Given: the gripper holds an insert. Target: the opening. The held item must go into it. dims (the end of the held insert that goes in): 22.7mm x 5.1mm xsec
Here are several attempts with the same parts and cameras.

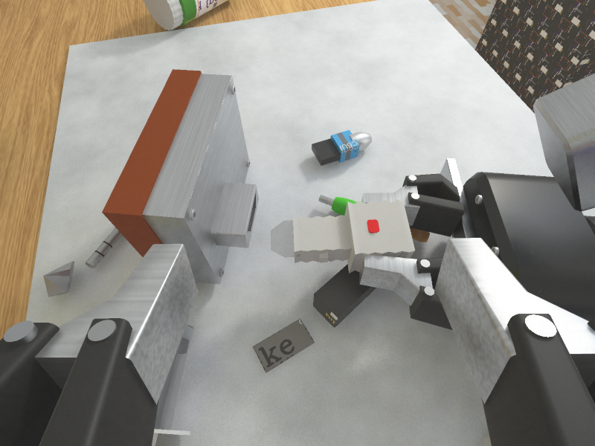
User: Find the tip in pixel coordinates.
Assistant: [270, 241]

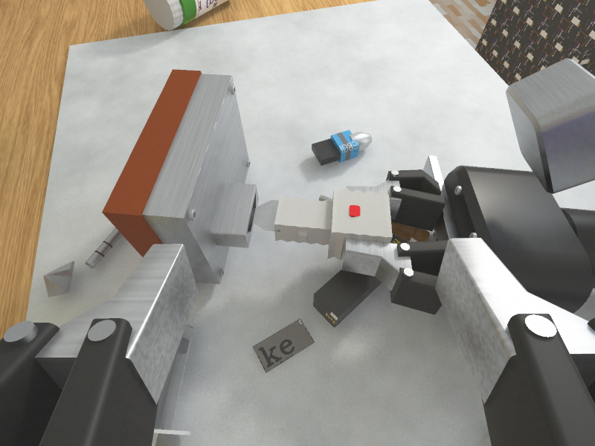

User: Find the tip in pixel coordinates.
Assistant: [255, 216]
